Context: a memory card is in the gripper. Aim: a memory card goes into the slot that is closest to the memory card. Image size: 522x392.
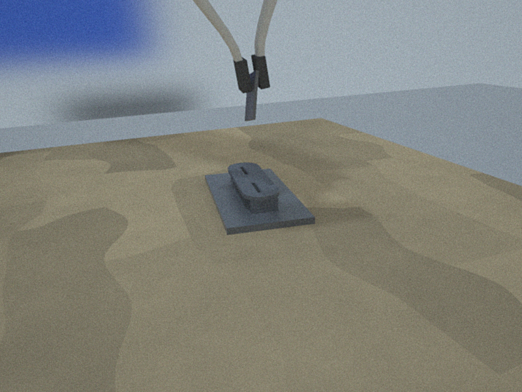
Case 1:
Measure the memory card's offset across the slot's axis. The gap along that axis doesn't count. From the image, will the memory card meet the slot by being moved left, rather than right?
No
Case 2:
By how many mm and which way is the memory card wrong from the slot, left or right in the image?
2.4 mm left
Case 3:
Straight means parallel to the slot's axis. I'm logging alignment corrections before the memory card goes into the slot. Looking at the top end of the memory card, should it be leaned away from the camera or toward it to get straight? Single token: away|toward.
toward
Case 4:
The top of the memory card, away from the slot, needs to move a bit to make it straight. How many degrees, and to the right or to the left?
7° to the left
